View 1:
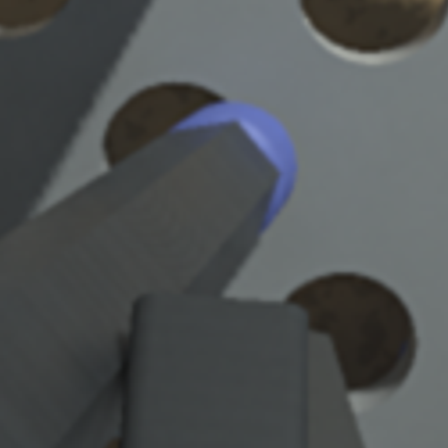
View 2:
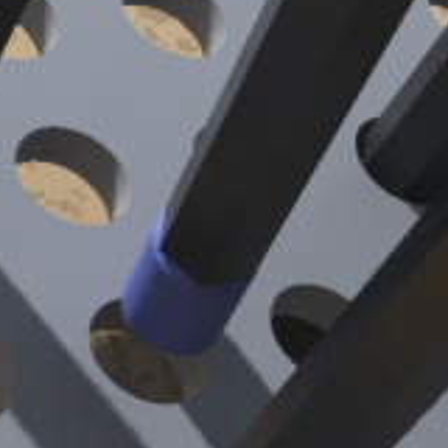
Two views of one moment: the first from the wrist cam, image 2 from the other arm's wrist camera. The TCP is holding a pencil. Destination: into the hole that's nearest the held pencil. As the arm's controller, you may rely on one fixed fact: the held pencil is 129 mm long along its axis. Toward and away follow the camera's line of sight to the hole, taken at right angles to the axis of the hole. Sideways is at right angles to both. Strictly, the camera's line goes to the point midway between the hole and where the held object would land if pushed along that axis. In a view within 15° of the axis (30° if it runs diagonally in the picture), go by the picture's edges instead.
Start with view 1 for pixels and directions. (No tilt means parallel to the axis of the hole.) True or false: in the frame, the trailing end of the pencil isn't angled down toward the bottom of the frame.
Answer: True

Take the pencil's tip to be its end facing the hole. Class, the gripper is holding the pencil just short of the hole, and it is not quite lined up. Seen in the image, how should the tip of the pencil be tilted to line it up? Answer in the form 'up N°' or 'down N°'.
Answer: up 5.5°

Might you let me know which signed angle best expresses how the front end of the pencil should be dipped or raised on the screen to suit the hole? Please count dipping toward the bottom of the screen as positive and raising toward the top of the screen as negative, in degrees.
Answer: -5.5°

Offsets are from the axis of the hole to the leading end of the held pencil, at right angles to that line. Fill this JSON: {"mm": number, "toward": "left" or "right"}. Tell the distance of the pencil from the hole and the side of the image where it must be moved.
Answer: {"mm": 4.9, "toward": "left"}

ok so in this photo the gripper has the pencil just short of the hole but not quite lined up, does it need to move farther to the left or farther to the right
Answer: farther to the left

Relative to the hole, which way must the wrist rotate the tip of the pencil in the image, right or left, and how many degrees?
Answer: Left, 7.8 degrees
